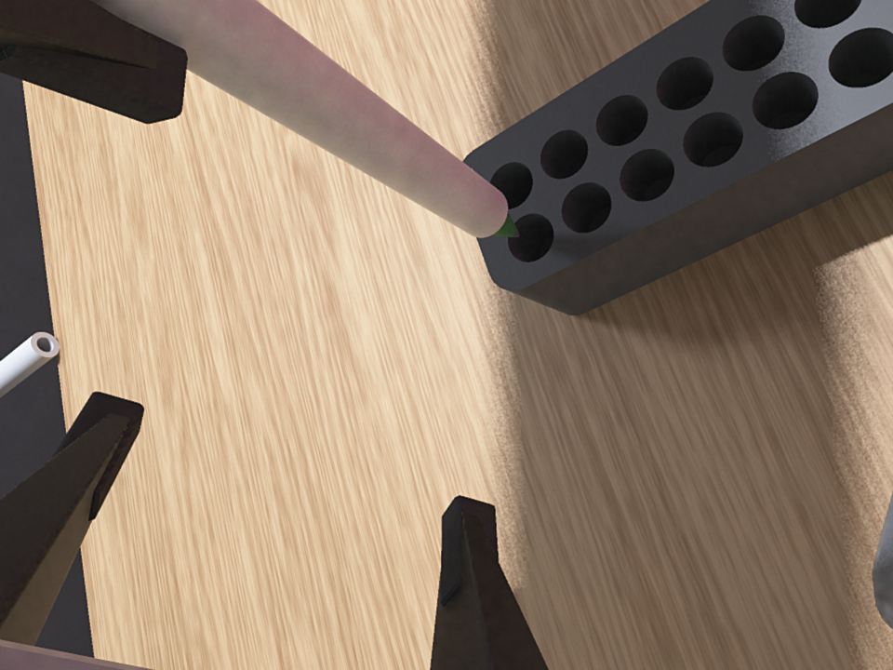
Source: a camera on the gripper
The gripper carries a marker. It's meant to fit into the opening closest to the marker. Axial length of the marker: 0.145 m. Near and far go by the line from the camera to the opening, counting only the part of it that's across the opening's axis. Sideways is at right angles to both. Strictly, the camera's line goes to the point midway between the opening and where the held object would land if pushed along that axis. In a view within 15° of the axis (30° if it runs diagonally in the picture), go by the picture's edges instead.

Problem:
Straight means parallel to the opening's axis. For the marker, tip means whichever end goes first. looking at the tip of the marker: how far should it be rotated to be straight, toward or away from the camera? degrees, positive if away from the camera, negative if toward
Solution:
-2°
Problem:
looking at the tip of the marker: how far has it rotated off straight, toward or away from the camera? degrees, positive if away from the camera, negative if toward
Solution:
+2°
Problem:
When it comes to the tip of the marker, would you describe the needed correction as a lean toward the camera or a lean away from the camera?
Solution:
Toward
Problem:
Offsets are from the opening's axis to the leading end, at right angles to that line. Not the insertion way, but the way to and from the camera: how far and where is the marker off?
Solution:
2 mm too far from the camera
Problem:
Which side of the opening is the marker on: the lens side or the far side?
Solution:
the far side
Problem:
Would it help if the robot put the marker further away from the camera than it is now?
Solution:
No
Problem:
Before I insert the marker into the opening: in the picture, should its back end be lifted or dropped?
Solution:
Dropped
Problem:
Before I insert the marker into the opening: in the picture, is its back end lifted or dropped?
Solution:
Lifted
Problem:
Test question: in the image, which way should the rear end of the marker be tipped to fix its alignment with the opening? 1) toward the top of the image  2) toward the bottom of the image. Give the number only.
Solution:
2
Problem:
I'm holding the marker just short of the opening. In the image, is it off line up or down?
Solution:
down
